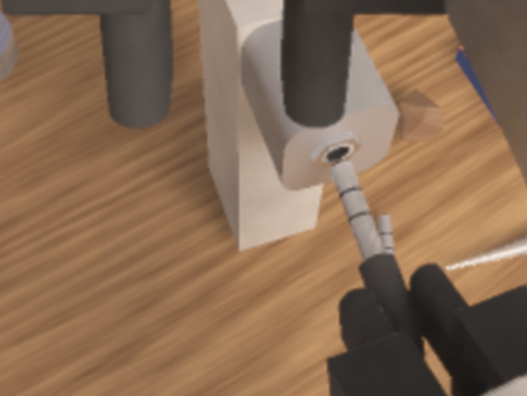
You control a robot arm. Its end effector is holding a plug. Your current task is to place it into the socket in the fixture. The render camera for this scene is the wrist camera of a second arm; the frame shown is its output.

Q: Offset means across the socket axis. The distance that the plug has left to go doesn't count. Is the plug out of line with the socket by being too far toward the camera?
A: No
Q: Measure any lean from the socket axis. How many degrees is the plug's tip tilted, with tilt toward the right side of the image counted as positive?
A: 3°
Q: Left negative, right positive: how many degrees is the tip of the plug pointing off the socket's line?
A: 3°
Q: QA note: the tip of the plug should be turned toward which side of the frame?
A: Left
